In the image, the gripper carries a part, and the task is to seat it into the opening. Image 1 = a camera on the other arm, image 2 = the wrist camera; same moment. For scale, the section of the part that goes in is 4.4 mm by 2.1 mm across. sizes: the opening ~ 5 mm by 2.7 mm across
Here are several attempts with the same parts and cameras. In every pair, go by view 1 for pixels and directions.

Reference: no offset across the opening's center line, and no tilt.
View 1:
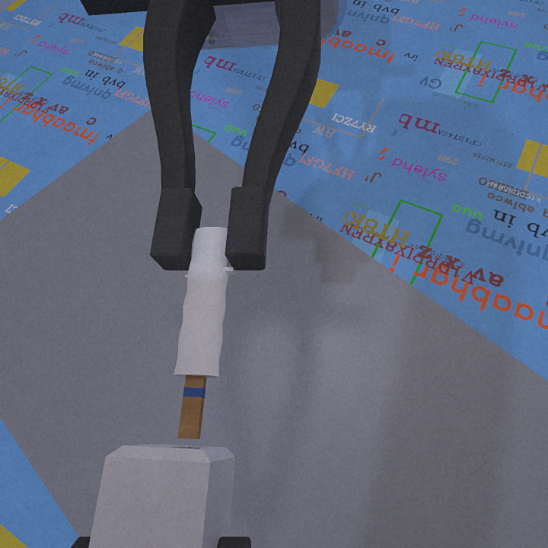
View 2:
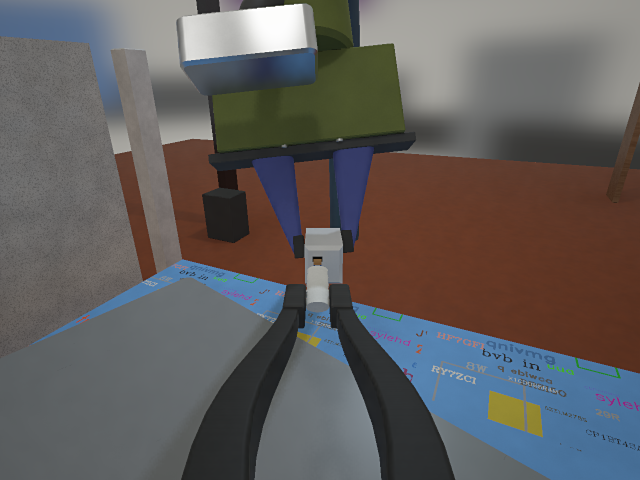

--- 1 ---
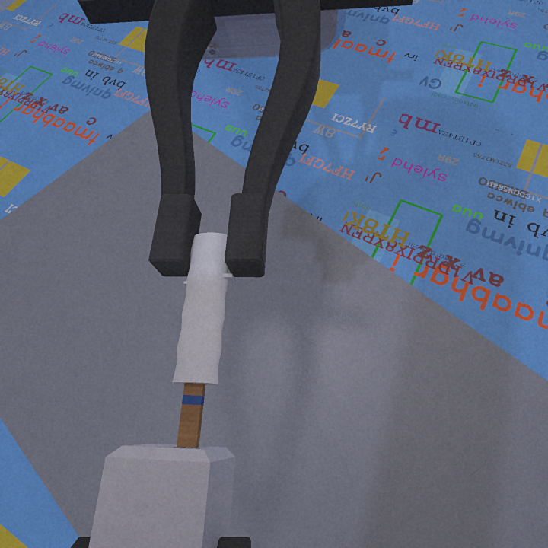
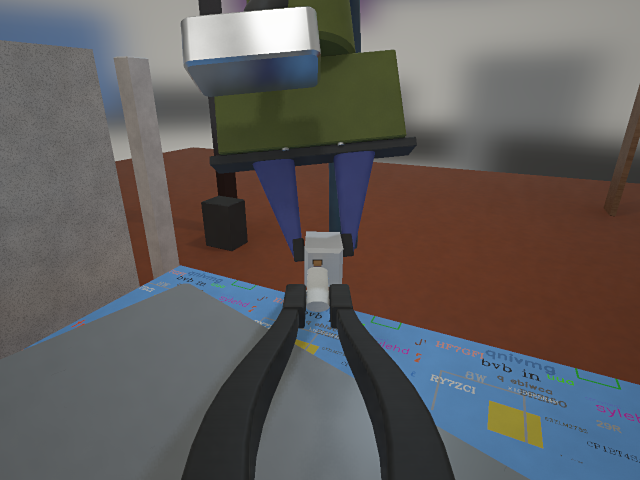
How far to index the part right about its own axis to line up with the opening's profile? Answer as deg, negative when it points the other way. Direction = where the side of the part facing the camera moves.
0

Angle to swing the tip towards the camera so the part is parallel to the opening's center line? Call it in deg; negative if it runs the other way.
0

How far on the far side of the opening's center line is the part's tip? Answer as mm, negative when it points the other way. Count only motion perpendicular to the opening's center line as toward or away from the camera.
0.0
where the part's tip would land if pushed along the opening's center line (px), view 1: [187, 447]

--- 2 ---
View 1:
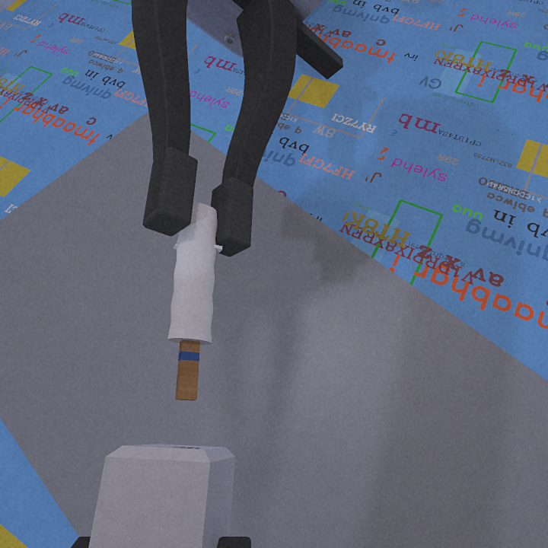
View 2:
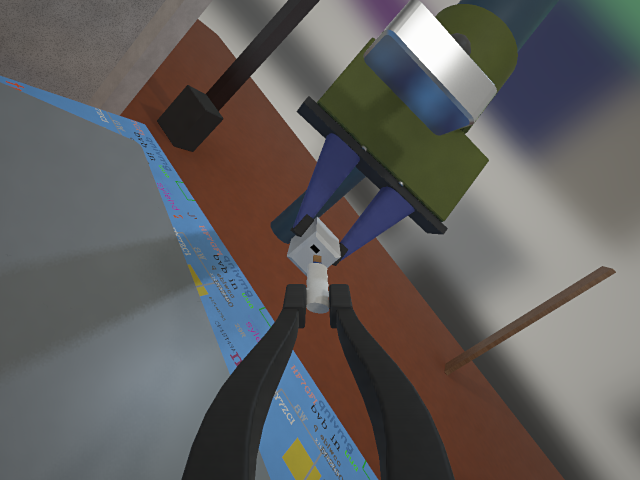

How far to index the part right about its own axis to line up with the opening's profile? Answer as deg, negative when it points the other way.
-36

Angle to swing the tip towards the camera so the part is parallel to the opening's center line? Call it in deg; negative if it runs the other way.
-3
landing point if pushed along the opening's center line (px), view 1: [179, 447]
